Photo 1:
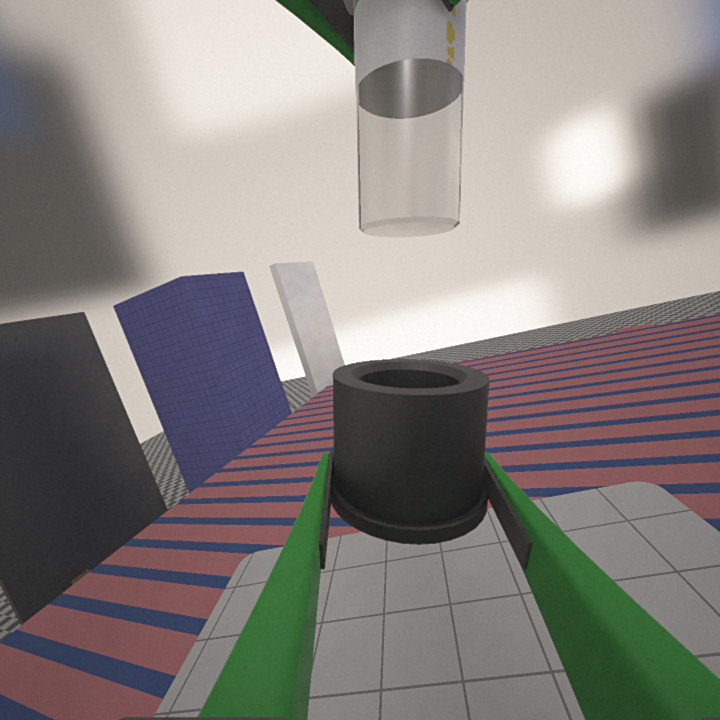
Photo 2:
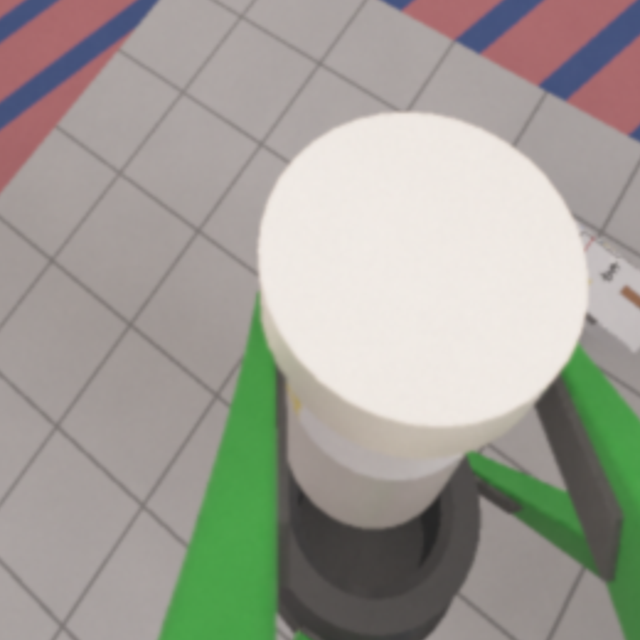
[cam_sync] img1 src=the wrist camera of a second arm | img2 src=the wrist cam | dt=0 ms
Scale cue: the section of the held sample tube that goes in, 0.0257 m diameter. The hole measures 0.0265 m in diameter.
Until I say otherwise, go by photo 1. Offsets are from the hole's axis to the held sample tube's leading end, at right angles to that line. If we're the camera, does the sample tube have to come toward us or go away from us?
toward us
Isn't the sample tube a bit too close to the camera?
No
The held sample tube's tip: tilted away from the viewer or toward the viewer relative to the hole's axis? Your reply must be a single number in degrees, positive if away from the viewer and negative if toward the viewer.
0.9
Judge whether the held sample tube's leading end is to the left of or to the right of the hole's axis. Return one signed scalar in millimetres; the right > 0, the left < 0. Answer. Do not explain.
-1.0
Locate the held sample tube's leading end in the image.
(408, 230)
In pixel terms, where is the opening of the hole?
(408, 372)
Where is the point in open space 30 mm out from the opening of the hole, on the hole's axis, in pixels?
(411, 256)
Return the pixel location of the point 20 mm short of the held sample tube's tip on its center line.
(408, 146)
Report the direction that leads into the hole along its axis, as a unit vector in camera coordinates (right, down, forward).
[0.00, 0.99, 0.16]
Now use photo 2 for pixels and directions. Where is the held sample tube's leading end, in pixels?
(367, 431)
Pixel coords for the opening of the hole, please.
(370, 498)
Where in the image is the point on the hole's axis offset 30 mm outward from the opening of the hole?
(385, 454)
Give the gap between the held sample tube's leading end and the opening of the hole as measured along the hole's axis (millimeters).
36.9 mm
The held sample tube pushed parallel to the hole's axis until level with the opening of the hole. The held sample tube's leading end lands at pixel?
(352, 490)
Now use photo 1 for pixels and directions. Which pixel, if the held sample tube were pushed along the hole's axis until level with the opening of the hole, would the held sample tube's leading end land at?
(405, 370)
